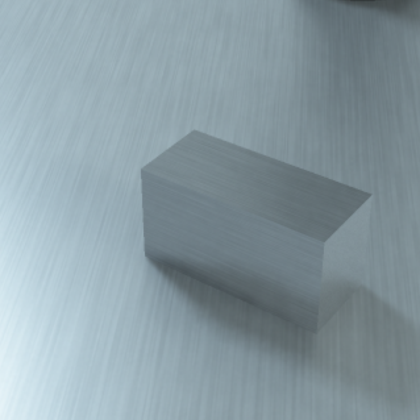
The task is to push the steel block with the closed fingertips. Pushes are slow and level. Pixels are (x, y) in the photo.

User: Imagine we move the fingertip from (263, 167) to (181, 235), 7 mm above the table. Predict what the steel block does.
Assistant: It slides, and turns counterclockwise by about 30° (seen from above).
